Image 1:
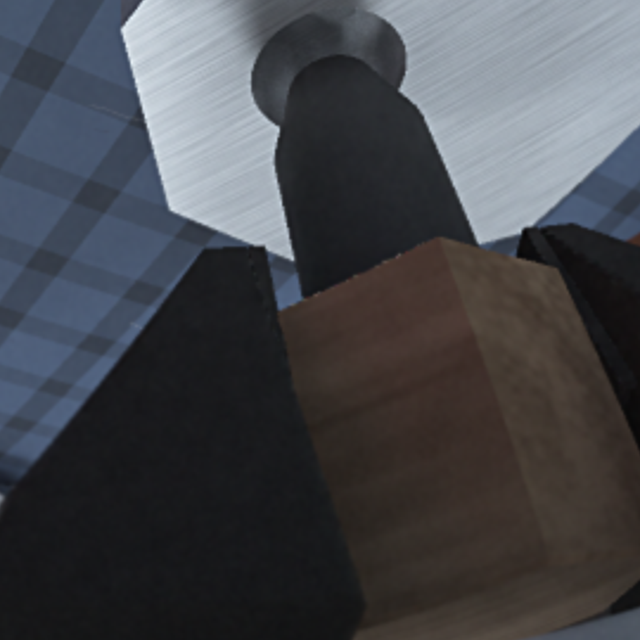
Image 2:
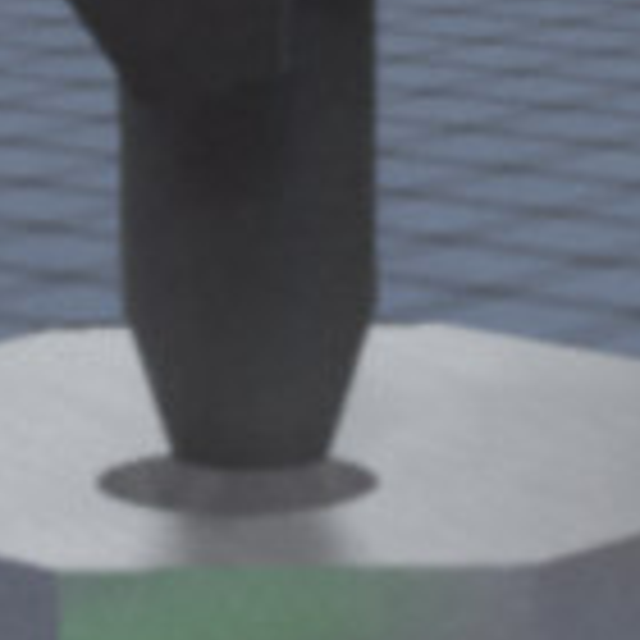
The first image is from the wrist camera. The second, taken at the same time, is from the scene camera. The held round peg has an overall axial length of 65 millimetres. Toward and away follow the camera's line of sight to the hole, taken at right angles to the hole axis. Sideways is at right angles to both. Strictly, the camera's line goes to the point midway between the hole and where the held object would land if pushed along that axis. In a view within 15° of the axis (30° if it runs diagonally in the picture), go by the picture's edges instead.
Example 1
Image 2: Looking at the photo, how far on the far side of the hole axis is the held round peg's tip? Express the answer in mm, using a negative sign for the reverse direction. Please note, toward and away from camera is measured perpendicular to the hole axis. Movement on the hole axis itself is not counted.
-0.2
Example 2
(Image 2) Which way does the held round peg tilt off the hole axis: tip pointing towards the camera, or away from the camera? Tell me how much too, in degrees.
0.0°
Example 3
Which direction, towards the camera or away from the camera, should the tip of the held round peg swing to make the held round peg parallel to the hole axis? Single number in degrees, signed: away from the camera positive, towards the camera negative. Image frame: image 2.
0.0
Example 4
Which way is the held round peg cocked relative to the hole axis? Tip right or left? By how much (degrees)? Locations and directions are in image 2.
Right, 0.1°
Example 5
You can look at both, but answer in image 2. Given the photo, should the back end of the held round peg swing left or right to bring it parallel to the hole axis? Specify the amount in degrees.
Right, 0.1°
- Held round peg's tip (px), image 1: (332, 91)
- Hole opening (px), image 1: (330, 75)
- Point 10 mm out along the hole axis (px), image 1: (348, 128)
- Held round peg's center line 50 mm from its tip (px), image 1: (447, 467)
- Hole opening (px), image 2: (236, 481)
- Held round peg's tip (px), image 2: (250, 452)
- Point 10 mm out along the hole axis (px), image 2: (235, 339)
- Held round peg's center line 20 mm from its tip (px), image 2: (247, 168)
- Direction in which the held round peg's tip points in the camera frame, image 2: [0.02, 0.98, 0.17]
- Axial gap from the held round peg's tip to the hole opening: 2.0 mm
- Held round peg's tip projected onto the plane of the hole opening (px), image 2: (251, 481)
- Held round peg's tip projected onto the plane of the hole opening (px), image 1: (329, 81)
